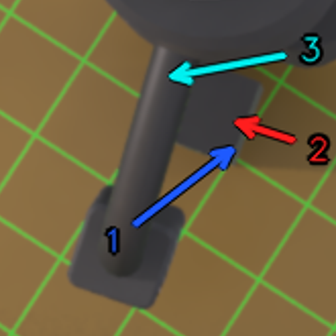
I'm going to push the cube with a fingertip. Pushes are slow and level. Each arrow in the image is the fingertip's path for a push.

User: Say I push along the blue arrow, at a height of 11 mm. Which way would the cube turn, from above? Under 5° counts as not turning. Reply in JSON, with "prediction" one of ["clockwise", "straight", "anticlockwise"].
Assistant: {"prediction": "anticlockwise"}
